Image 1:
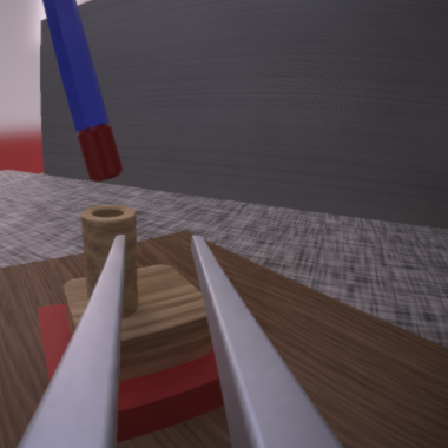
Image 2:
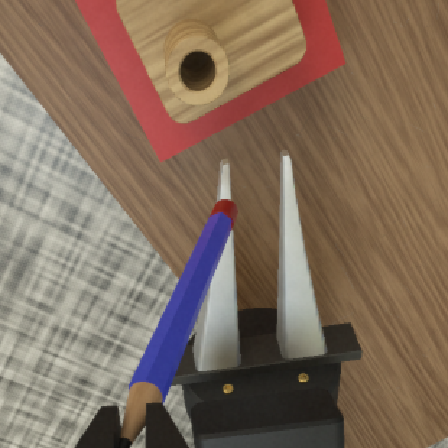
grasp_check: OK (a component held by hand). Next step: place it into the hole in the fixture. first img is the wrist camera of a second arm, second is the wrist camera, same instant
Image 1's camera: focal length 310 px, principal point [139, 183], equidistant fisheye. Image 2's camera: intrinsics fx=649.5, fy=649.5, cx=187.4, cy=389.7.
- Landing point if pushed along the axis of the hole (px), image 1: [110, 256]
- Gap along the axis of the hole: 20.3 mm
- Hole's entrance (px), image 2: [198, 71]
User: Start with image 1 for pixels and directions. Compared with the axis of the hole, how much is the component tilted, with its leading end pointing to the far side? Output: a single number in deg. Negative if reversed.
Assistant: -3.0
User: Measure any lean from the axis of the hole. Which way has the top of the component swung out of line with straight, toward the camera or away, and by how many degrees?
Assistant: Away from the camera, 3.0°
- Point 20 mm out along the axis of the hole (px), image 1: [106, 159]
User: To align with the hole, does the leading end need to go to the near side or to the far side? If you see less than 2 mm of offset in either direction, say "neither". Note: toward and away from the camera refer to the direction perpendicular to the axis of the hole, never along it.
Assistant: Far side
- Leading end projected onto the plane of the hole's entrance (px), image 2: [220, 189]
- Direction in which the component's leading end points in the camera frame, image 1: [0.26, 0.95, 0.17]
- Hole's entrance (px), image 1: [108, 212]
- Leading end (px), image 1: [107, 177]
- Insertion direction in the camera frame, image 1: [0.02, 0.98, 0.20]
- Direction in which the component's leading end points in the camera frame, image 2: [0.20, -0.58, 0.79]
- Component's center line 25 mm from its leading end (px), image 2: [213, 239]
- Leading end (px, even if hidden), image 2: [226, 210]
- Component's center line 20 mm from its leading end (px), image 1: [84, 97]
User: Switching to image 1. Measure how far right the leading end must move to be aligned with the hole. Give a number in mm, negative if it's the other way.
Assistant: -0.1
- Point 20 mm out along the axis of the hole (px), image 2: [202, 84]
